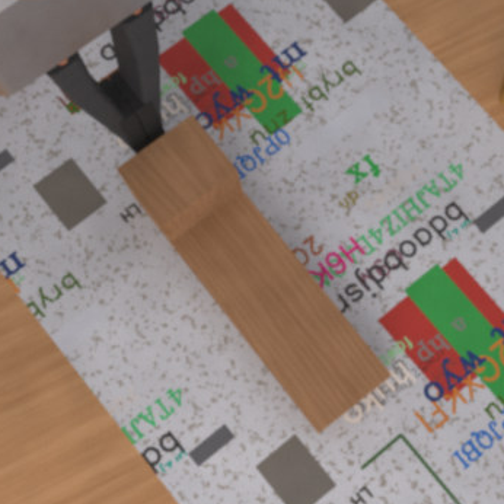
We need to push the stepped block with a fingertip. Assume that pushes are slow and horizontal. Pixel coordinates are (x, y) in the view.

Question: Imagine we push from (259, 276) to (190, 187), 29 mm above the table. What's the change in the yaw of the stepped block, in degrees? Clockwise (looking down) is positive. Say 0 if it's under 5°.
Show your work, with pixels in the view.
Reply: In the view, it goes mostly up.
The center of mass is at (234, 251). Projected to the push's height, it's at (232, 243).
The push's line passes through the center of mass.
Pushing up, through the center of mass, slides it with almost no turn.
Answer: 0
